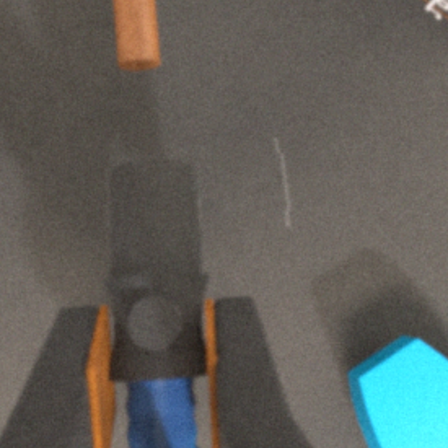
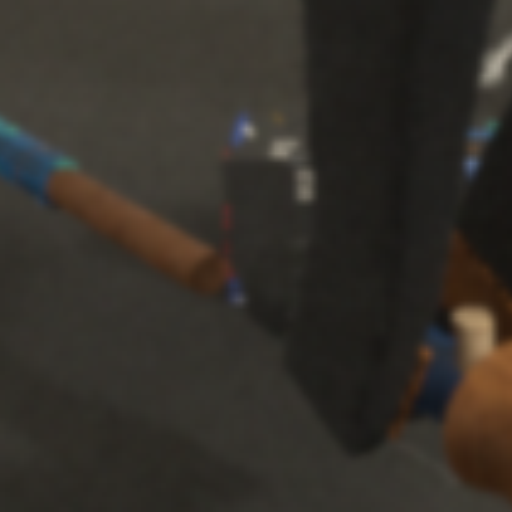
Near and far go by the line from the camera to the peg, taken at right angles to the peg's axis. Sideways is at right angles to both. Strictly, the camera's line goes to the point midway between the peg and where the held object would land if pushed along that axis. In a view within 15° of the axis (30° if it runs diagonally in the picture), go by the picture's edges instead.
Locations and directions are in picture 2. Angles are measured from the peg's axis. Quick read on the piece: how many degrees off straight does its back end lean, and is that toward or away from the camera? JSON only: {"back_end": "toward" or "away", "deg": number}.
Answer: {"back_end": "toward", "deg": 3}
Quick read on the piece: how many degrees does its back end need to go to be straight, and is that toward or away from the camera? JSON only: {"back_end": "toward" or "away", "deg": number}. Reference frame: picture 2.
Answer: {"back_end": "away", "deg": 3}
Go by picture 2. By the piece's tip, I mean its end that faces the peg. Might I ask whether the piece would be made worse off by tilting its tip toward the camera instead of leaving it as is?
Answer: No
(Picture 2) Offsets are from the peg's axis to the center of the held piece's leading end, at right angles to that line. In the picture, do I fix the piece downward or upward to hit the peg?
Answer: Fix it downward in the picture.
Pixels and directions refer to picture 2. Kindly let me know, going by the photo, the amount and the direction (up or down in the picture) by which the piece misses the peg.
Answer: Up, 4.0 mm
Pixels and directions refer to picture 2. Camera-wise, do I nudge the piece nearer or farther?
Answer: farther
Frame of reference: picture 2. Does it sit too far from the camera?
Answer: No.
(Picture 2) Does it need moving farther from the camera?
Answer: Yes.
